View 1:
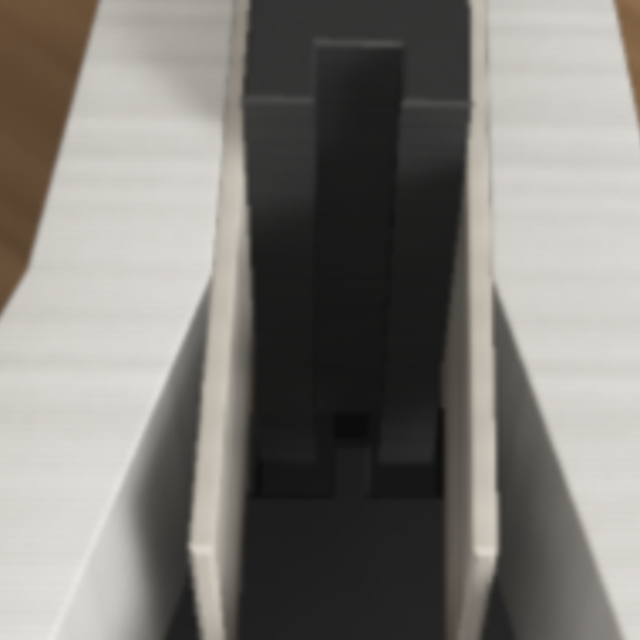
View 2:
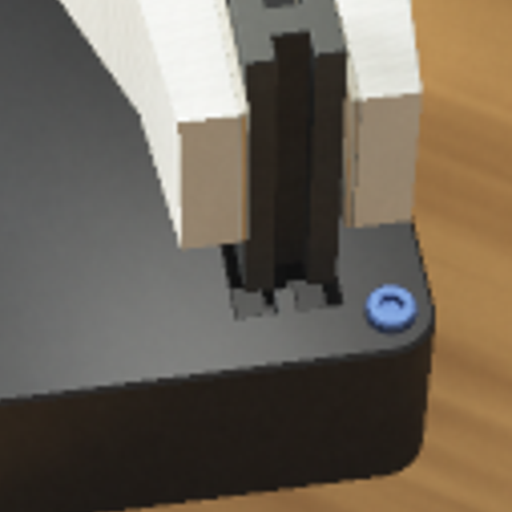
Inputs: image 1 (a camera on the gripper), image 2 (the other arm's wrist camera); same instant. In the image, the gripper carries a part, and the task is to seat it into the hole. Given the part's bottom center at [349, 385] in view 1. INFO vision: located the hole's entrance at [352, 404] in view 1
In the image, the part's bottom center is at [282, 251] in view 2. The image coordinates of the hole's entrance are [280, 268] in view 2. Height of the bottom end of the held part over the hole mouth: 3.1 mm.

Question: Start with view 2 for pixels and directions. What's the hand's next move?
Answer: It's lined up and straight, so slide it straight in.

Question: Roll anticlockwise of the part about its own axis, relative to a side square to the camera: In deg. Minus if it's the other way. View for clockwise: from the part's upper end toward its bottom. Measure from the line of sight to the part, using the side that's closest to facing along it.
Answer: 11
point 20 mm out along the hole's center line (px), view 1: [357, 253]
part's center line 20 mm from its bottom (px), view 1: [353, 228]
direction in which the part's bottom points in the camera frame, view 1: [-0.08, 0.64, 0.76]
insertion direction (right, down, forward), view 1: [-0.08, 0.64, 0.77]
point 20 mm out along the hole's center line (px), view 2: [282, 162]
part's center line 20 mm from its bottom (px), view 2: [285, 143]
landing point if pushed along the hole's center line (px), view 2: [282, 267]
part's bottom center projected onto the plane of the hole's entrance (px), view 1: [348, 405]
